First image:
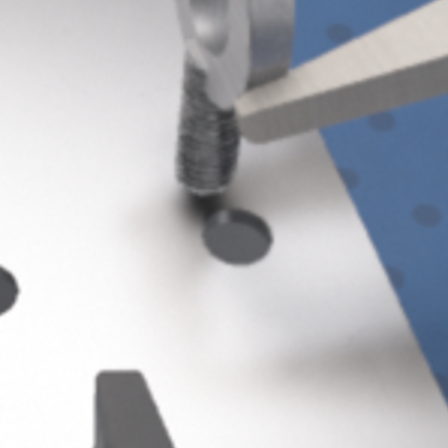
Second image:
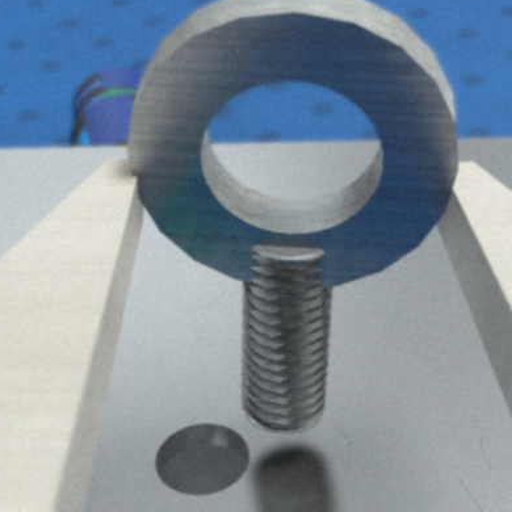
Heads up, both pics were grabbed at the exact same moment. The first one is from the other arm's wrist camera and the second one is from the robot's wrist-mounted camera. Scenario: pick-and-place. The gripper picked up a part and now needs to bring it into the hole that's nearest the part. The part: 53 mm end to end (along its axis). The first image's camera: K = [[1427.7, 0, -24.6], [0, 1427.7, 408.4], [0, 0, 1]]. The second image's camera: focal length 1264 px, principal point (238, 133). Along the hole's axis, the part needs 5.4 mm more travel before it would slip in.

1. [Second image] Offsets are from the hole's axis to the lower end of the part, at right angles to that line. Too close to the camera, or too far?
Too far.

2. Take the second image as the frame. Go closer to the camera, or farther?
Closer.

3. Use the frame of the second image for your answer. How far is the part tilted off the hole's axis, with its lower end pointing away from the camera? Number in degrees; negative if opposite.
1
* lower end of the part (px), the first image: (204, 172)
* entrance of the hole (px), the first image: (237, 237)
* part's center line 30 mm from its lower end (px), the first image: (223, 23)
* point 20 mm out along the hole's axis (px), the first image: (257, 155)
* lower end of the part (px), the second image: (283, 406)
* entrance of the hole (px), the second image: (202, 458)
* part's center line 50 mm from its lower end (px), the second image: (297, 24)
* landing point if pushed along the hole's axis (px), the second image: (286, 439)
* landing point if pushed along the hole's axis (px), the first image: (200, 193)

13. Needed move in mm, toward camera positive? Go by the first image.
7.1 mm
